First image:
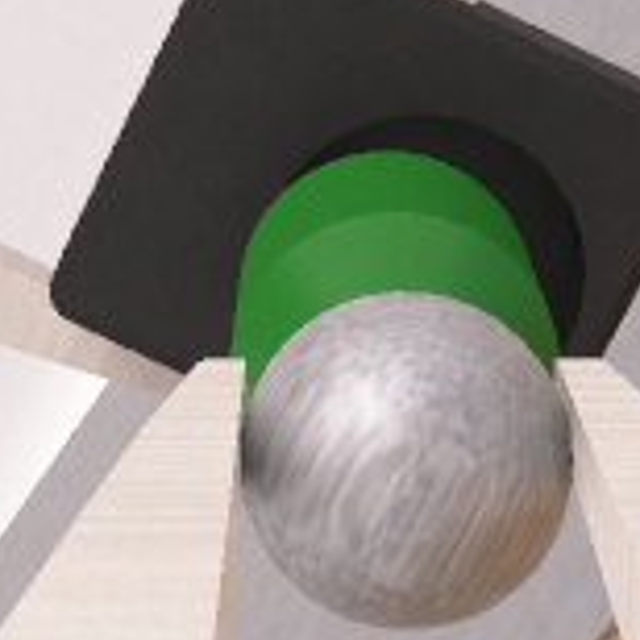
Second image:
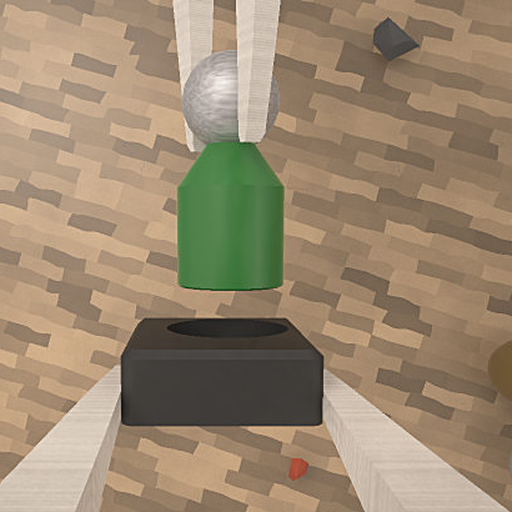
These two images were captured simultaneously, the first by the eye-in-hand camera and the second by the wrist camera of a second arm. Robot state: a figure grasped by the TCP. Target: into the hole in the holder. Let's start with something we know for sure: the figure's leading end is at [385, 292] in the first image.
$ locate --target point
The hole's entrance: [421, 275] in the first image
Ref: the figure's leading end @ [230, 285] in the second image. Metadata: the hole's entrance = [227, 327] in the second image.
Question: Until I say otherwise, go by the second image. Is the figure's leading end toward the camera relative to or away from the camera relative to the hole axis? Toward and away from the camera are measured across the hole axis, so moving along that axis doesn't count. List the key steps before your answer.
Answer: The second image: leading end at [230, 285], hole at [227, 327]
The first image: leading end at [385, 292], hole at [421, 275]
Let g be the gap along the axis, d the offset away from the second image's camera, and s the offset to the right in the second image
s ≈ 0.6 mm
In the second image it looks 10.2 mm out along the axis: 0.99 g + 0.16 d = 10.2
In the first image it looks -3.4 mm across the axis (right is positive): 0.76 d - 0.64 s = -3.4
Solving: g = 10.9 mm, d = -4.0 mm
=> Toward
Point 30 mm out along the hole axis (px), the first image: [440, 373]
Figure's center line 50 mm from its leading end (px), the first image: [409, 492]
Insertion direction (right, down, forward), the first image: [0.01, -0.19, 0.98]
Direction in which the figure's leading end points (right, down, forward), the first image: [0.01, -0.18, 0.98]
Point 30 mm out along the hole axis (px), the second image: [228, 207]
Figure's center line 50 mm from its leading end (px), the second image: [230, 73]
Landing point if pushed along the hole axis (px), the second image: [229, 330]
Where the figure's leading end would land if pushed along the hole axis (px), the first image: [381, 261]
